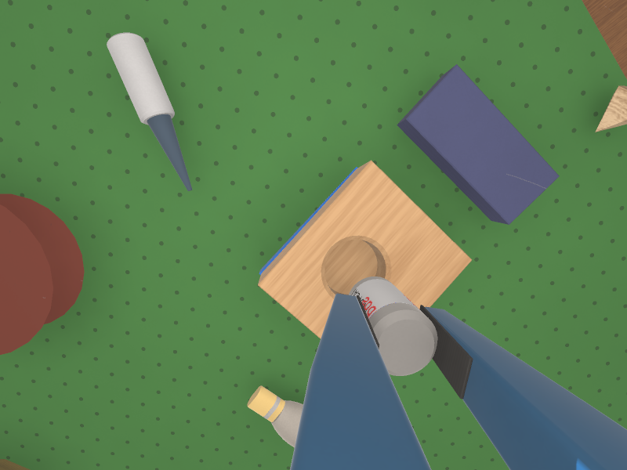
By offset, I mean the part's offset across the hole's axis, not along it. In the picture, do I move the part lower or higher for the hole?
Move it higher in the picture.

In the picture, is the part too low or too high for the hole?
It's too low in the picture.

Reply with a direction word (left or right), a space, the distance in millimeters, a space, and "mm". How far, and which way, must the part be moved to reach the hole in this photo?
left 1.4 mm

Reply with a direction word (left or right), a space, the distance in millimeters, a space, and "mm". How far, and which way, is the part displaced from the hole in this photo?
right 1.4 mm

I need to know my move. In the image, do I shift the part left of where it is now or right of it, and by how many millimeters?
Left of it, 1.4 mm

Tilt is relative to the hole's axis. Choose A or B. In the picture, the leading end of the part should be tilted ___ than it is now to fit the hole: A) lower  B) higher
A

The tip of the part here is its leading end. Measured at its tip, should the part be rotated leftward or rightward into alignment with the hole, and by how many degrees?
Leftward, 2°

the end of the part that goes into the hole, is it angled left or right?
right
